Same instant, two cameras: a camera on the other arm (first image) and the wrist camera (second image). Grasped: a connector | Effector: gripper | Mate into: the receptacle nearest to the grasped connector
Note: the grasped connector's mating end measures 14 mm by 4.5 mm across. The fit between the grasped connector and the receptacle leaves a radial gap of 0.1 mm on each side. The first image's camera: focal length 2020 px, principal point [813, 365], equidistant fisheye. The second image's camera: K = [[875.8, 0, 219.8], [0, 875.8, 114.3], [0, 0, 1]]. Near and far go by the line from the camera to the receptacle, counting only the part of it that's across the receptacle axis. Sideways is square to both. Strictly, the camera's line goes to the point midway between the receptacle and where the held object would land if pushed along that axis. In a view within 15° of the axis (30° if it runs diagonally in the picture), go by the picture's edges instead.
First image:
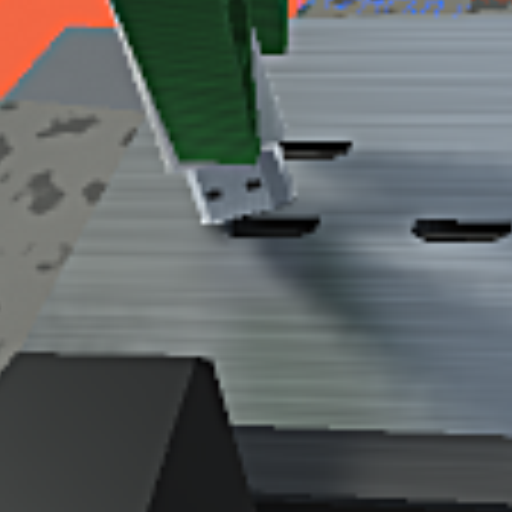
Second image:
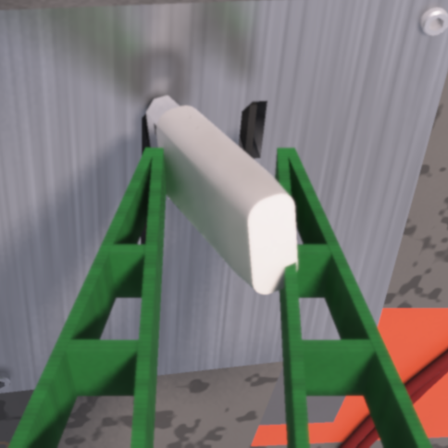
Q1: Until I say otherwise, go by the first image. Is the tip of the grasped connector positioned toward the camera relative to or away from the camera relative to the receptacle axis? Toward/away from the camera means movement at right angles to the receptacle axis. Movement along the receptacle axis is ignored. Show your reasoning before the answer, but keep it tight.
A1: The first image: leading end at [248, 211], receptacle at [269, 227]
The second image: leading end at [160, 132], receptacle at [154, 137]
Let g be the gap along the axis, d the offset away from the first image's camera, and s the offset to the right in the first image
s ≈ -2.4 mm
In the first image it looks 2.9 mm out along the axis: 0.81 g + 0.59 d = 2.9
In the second image it looks 1.2 mm across the axis (right is positive): 0.96 d + 0.27 s = 1.2
Solving: g = 2.2 mm, d = 1.9 mm
Final answer: Away
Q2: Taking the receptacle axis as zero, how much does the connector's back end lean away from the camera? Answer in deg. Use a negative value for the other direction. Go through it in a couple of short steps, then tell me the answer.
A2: If it were straight, the connector would be seen about 55° from end-on
It's seen about 75° from end-on
Its back end leans 75 - 55 = 20° away from the camera, so its leading end points toward the camera
Final answer: +20
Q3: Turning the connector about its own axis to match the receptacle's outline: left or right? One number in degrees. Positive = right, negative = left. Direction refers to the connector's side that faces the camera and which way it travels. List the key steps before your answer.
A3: Across its leading end, its midline runs from [204, 222] to [292, 200]
Matched to the receptacle, that would run from [205, 221] to [291, 202]
So it's rolled about 4° right
Final answer: -4
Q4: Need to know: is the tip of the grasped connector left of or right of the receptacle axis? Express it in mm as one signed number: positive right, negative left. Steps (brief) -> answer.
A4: Leading end at [248, 211], receptacle at [269, 227]
Gap along the axis ≈ 2.2 mm
Pushed straight in, it lands at [251, 224]
Its miss has a component of 16.9 px left
Scale that way ≈ 6.99 px/mm
Offset = 16.9 / 6.99 = 2.4 mm
Final answer: -2.4
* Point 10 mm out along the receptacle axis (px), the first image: [256, 170]
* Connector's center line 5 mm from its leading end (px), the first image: [236, 179]
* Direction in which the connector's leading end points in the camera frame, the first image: [0.24, 0.88, 0.40]
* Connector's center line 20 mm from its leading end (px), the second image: [207, 179]
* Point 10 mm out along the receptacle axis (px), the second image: [160, 173]
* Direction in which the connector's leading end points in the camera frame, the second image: [-0.45, -0.37, 0.81]
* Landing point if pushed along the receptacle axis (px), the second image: [158, 124]
